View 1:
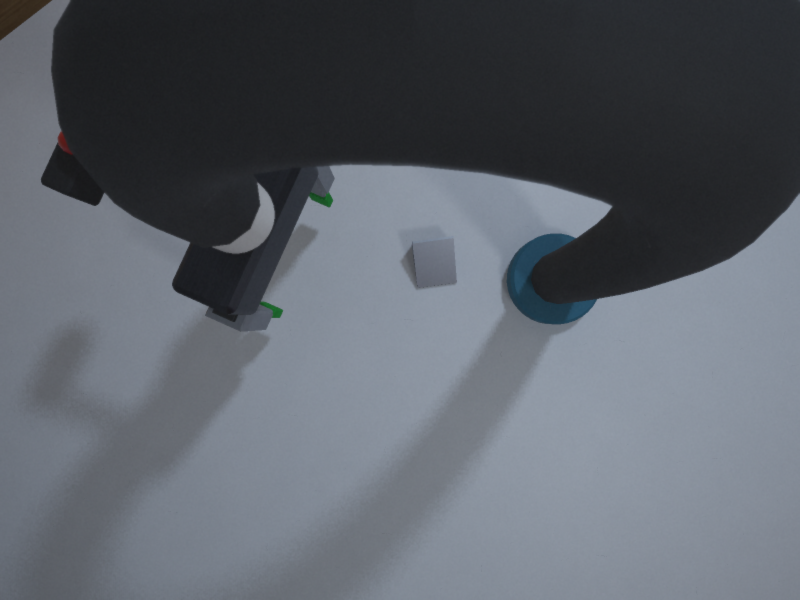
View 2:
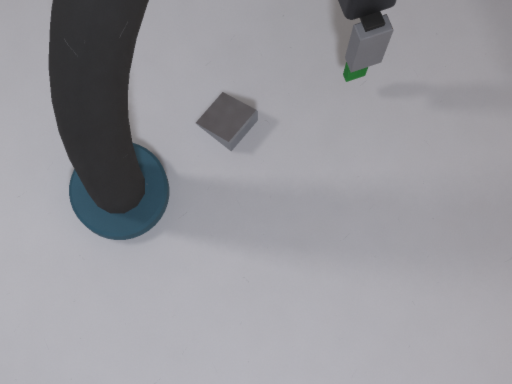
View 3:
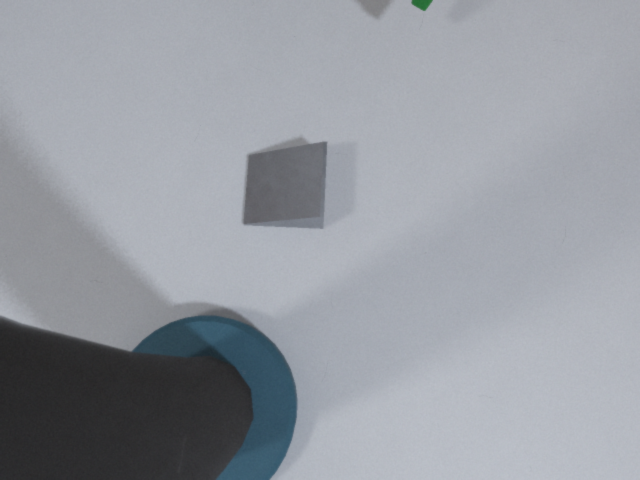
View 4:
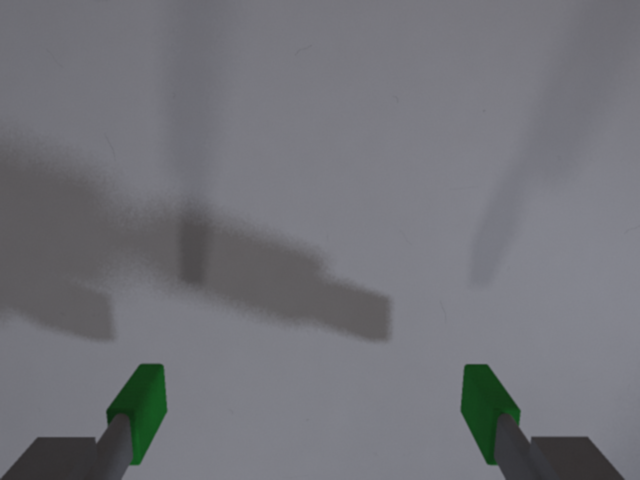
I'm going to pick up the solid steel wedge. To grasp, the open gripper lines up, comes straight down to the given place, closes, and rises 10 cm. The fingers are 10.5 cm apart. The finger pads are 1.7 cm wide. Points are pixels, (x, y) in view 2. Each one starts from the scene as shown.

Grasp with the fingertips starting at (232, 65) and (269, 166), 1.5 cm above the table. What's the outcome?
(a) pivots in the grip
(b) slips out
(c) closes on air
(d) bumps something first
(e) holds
b

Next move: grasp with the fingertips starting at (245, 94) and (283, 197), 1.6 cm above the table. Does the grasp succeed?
No.
